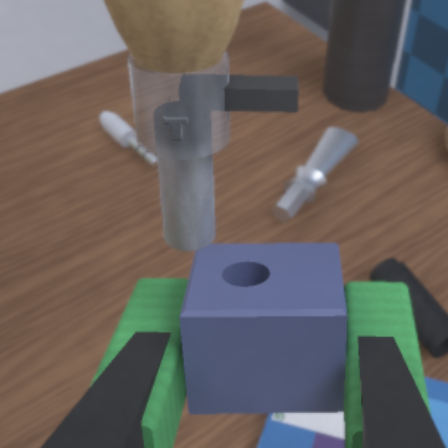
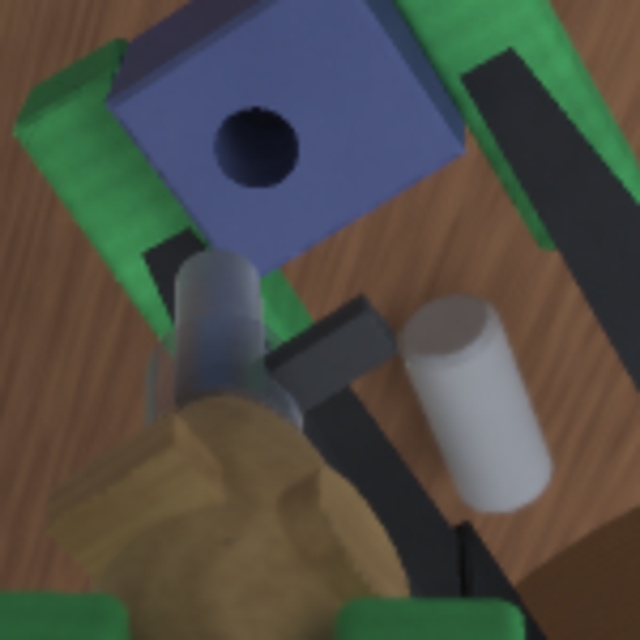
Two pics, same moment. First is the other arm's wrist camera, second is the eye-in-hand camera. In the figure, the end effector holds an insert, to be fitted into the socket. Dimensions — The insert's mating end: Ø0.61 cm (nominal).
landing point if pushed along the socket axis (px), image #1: (194,294)
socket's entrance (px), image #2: (256,148)
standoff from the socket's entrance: 8.2 mm
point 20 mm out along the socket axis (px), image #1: (239,130)
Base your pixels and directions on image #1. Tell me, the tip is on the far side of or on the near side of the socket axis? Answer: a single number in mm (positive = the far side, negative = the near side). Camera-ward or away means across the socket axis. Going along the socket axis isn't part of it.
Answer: -4.0
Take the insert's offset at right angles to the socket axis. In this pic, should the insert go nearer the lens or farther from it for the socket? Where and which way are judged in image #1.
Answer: Farther
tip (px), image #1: (190,236)
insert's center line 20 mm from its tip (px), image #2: (223,432)
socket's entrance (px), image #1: (245,273)
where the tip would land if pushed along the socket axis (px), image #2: (226,241)
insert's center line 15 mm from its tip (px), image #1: (183,124)
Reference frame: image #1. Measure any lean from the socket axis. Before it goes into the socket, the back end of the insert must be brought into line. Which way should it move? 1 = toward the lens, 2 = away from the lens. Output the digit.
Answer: 2
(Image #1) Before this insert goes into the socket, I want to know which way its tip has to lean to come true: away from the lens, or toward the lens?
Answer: Toward the lens
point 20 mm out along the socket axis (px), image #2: (237,252)
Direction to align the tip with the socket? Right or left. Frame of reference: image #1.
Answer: right
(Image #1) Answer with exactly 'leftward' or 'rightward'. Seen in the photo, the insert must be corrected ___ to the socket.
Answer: rightward
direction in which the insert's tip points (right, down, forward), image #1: [-0.04, 0.83, 0.56]
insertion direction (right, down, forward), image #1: [0.00, 0.89, 0.46]
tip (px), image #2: (217,284)
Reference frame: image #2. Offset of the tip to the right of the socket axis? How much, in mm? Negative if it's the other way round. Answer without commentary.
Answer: -0.9
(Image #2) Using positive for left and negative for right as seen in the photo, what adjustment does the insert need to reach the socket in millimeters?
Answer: -0.9 mm
